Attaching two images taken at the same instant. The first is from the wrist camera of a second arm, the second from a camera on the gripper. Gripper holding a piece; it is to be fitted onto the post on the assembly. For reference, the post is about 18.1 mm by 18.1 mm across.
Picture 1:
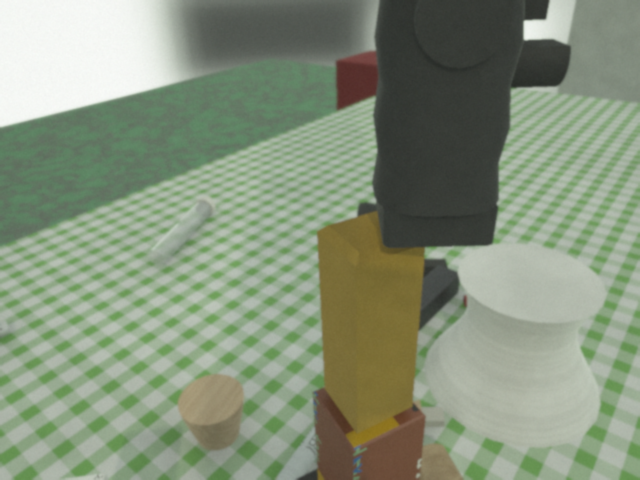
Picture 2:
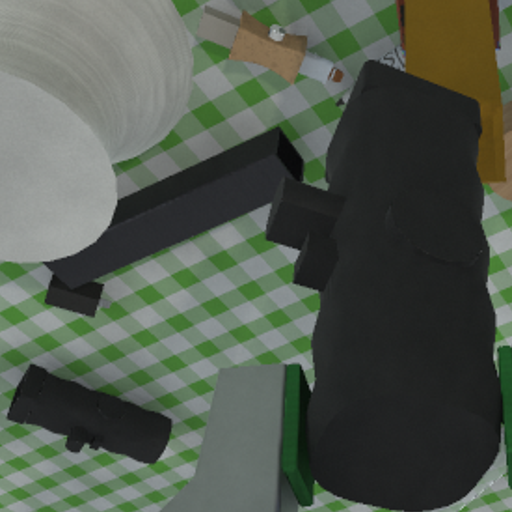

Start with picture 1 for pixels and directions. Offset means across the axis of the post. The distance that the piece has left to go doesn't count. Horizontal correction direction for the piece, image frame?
left

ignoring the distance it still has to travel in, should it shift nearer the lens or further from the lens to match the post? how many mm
further from the lens, 1.4 mm

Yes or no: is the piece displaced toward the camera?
Yes

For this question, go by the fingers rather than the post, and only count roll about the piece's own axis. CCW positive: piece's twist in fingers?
-29°

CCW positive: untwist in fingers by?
+29°

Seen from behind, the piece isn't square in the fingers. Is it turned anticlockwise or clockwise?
clockwise

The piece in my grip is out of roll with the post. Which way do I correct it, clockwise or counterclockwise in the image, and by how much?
Counterclockwise, by 29°.

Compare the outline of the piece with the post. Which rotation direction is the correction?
Counterclockwise

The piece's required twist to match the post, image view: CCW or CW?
CCW
